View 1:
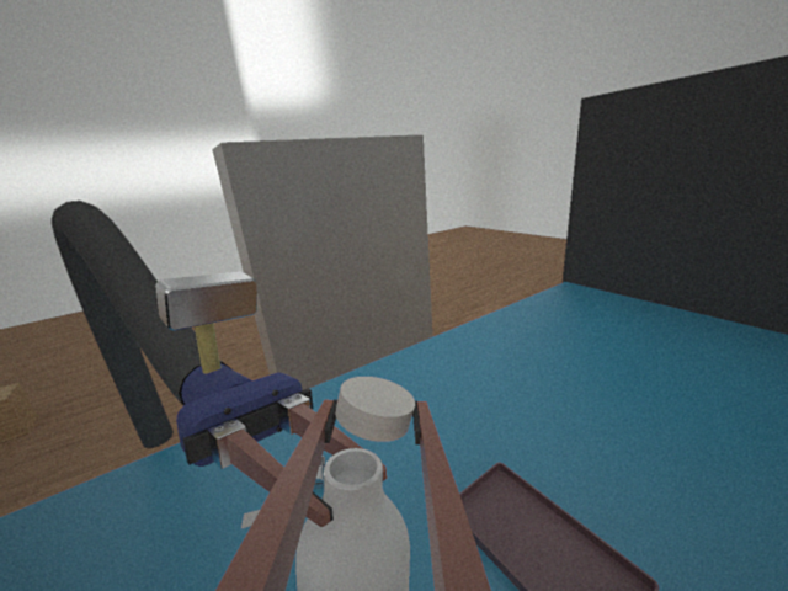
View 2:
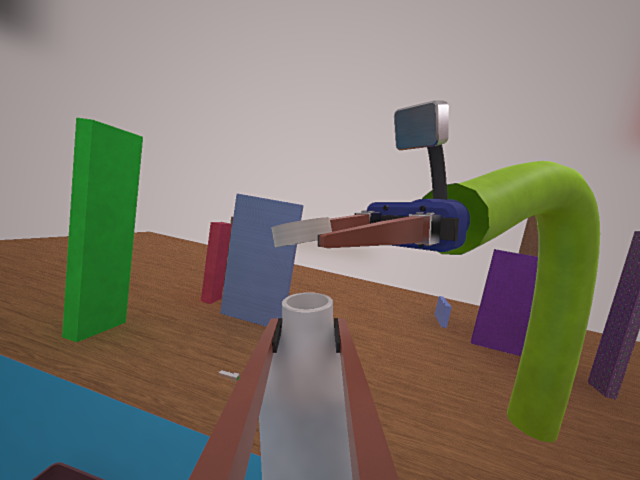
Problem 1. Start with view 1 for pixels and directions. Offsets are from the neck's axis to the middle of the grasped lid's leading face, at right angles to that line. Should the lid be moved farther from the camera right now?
Yes
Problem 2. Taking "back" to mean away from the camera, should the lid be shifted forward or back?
back
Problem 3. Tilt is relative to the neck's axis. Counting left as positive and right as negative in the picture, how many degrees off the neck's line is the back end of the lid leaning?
-12°
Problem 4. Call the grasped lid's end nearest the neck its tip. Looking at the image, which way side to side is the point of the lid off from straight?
Left
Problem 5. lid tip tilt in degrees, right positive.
-12
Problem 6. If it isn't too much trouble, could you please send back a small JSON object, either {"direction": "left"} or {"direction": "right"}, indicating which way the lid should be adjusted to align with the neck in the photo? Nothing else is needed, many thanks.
{"direction": "left"}
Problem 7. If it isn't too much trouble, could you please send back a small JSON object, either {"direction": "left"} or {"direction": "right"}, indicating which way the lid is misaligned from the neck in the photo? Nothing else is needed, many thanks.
{"direction": "right"}
